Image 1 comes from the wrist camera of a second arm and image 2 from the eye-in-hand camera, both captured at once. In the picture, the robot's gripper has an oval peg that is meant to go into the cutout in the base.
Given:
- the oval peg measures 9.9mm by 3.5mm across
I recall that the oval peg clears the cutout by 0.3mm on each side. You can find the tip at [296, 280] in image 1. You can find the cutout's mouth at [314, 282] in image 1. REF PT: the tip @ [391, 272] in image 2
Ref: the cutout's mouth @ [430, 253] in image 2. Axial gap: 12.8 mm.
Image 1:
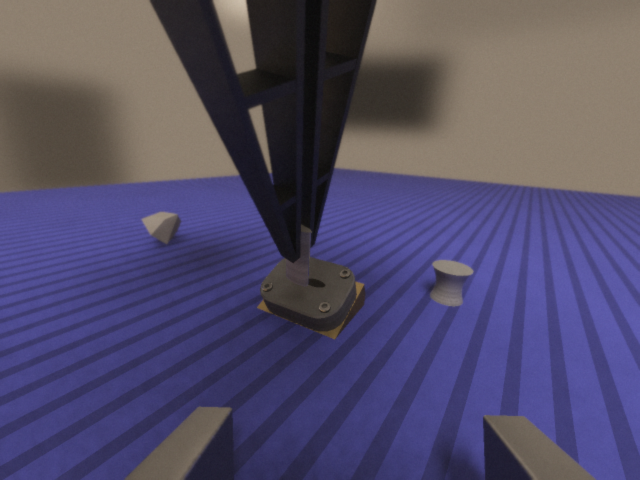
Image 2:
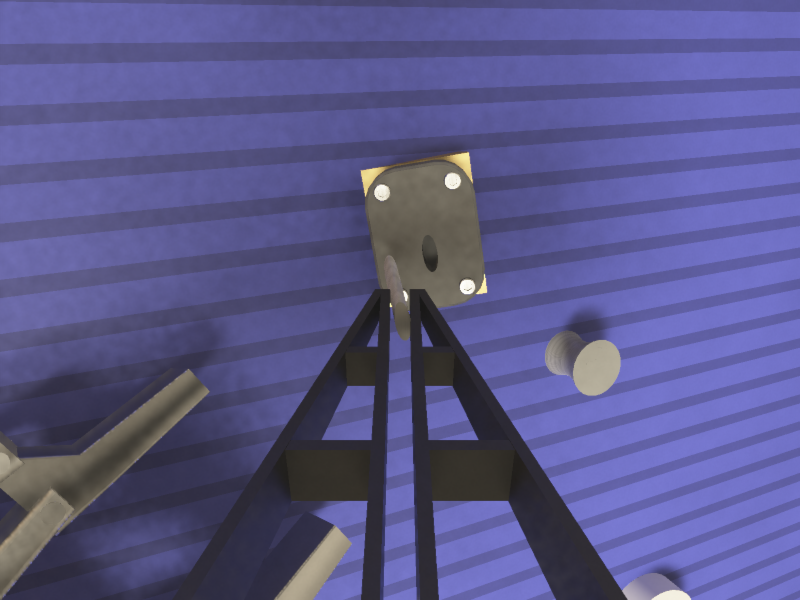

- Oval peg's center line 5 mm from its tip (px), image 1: [297, 271]
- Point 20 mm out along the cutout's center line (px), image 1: [305, 248]
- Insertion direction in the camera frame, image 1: [0.17, 0.76, 0.63]
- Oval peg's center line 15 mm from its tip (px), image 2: [397, 299]
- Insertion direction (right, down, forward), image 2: [0.04, -0.29, 0.96]
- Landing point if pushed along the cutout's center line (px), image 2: [393, 261]
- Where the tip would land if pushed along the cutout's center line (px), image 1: [303, 301]

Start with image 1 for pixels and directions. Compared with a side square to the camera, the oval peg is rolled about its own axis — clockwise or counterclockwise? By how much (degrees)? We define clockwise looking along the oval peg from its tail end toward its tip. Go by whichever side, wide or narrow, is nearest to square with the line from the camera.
33 degrees clockwise

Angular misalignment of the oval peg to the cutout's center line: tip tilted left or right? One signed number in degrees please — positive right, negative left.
-13

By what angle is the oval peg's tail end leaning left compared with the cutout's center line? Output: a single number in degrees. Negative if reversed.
-13

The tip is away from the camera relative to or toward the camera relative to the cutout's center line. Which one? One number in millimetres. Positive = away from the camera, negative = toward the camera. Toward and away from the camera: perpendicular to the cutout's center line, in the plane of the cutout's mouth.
-7.9

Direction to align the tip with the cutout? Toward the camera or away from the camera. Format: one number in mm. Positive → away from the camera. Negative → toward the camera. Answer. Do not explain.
7.9

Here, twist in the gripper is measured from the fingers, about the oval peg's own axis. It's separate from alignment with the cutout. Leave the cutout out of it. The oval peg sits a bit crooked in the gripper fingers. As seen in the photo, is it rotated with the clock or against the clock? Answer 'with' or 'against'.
against

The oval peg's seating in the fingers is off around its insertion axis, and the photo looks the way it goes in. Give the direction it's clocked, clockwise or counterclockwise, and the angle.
counterclockwise, 8°

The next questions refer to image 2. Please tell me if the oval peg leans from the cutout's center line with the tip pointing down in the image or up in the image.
Up

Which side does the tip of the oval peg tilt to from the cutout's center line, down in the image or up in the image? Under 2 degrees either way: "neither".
Up
